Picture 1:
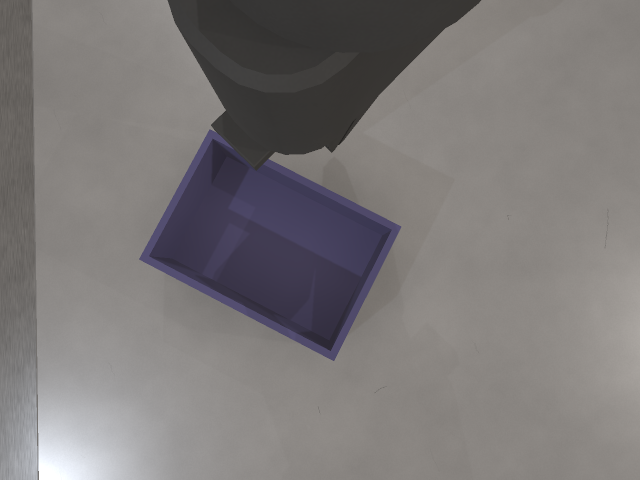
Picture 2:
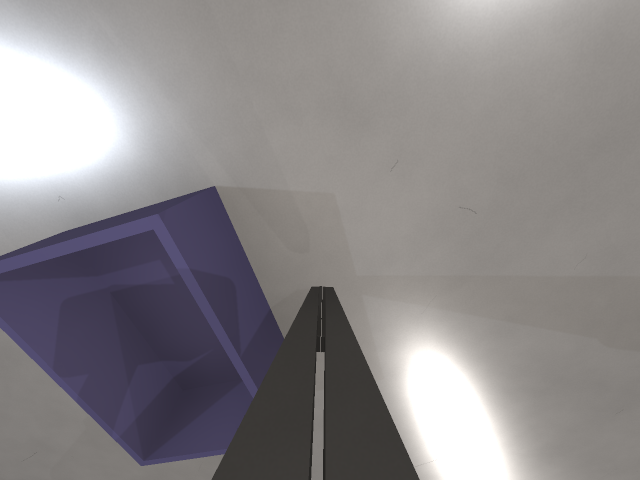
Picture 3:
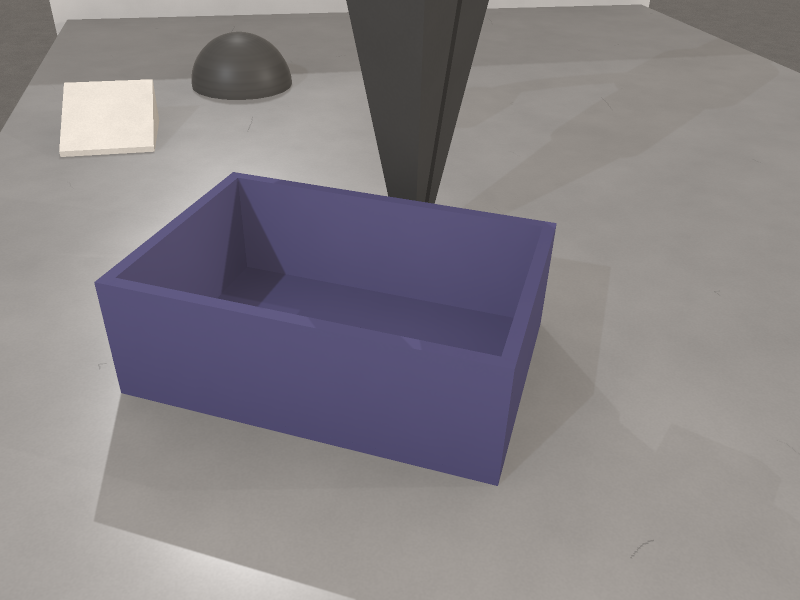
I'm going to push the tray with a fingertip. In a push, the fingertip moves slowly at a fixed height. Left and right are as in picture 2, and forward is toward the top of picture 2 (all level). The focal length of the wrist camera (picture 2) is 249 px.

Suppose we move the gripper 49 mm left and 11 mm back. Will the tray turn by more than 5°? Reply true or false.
false
